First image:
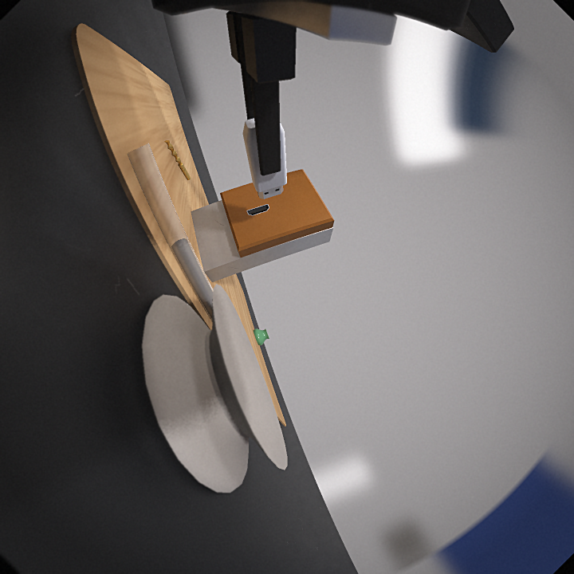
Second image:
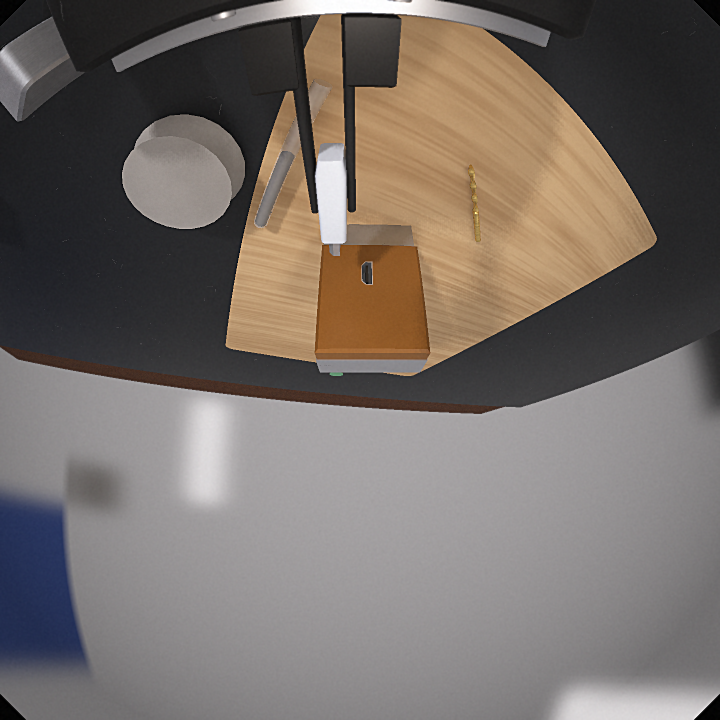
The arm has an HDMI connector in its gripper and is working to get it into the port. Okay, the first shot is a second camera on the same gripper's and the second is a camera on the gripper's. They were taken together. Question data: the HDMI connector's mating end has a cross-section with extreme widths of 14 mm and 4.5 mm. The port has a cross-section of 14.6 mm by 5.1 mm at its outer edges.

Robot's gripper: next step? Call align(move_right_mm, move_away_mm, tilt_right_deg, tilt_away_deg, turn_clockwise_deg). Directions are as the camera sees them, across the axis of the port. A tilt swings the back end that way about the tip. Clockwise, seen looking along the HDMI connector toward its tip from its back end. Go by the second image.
align(15.1, 5.8, -1, -1, 0)
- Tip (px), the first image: (271, 194)
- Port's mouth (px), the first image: (258, 210)
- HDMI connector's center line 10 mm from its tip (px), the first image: (269, 181)
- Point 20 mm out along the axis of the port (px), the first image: (255, 190)
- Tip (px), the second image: (335, 244)
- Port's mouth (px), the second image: (367, 272)
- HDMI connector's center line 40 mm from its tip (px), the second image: (331, 169)
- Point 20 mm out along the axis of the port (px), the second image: (368, 248)
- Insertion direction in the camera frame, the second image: [-0.01, 0.35, 0.94]
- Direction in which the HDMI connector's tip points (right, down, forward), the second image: [-0.03, 0.37, 0.93]
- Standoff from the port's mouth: 29 mm
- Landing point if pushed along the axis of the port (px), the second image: (338, 282)
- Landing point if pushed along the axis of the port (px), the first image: (274, 223)
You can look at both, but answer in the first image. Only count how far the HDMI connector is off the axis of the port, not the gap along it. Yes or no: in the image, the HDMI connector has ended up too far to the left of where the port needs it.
No
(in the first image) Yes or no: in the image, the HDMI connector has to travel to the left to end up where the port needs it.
Yes
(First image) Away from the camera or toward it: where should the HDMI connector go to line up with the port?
Away from it
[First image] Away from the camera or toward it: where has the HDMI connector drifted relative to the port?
Toward it
